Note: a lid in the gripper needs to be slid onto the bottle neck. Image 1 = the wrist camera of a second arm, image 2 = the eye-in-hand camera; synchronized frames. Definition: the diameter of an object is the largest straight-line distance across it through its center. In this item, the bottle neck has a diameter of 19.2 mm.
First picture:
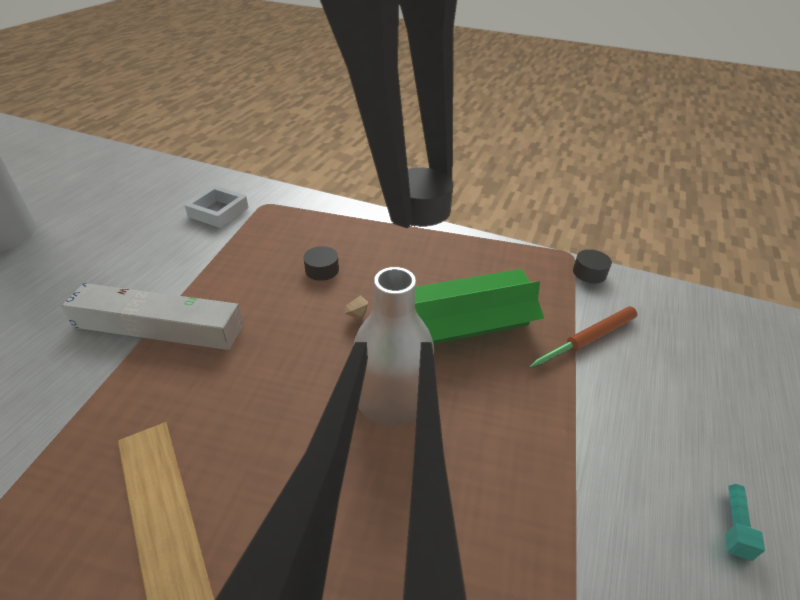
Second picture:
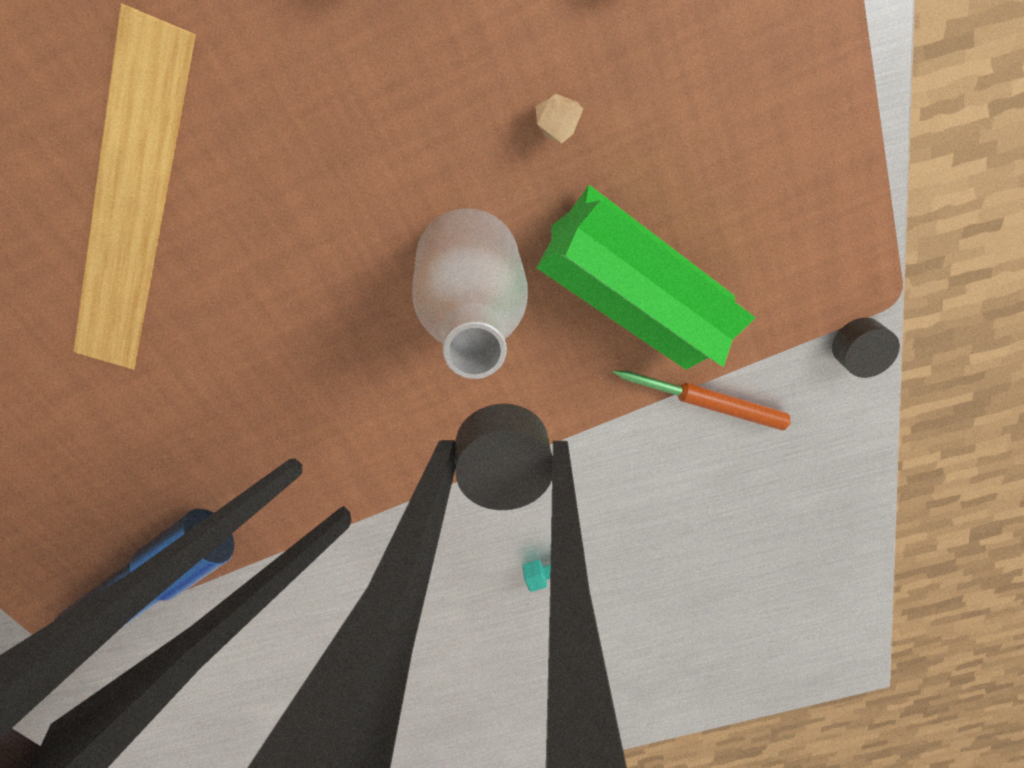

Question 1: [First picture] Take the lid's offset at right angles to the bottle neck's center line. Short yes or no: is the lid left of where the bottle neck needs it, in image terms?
No
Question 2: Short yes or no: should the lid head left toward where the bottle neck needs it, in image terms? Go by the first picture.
Yes
